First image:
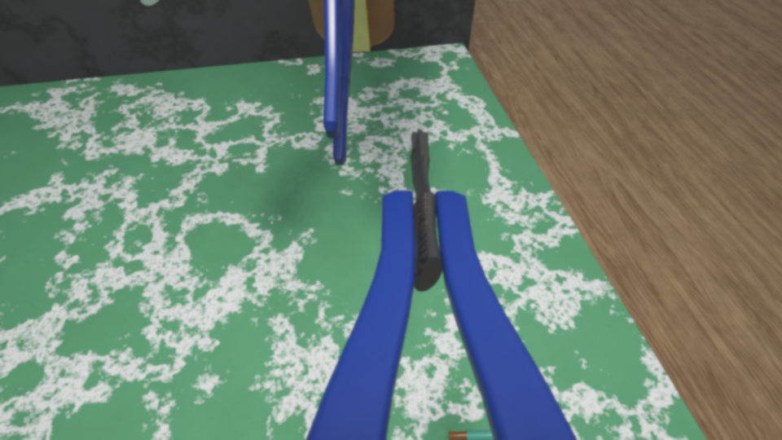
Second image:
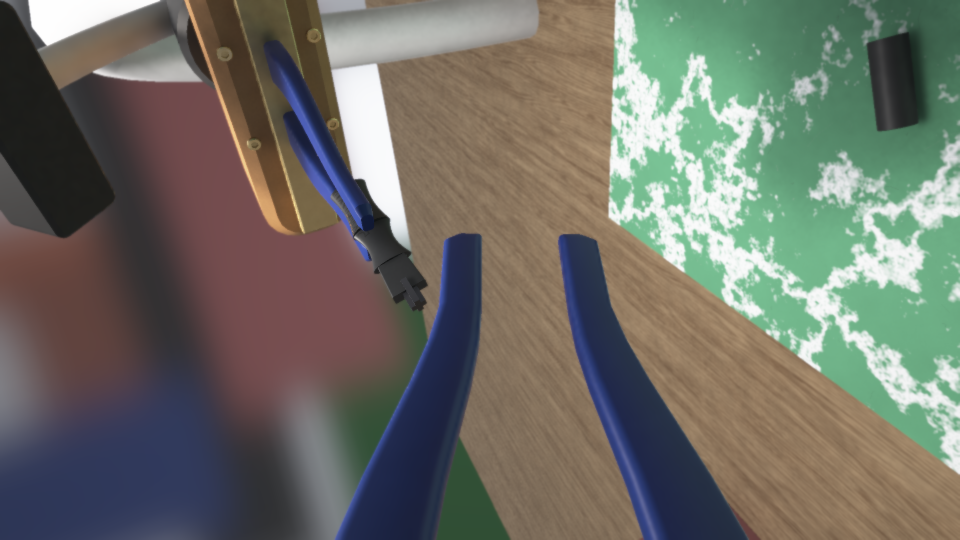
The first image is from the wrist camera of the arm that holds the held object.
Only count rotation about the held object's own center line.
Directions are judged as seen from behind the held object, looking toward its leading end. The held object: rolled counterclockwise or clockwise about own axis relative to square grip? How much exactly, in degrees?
14 degrees clockwise
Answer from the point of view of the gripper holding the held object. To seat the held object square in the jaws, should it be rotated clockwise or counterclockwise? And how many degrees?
14 degrees counterclockwise
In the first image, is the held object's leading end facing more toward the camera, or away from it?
Away
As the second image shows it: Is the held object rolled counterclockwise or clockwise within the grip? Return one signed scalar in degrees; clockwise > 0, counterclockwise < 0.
-14
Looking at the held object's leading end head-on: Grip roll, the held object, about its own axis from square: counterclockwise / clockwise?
Counterclockwise
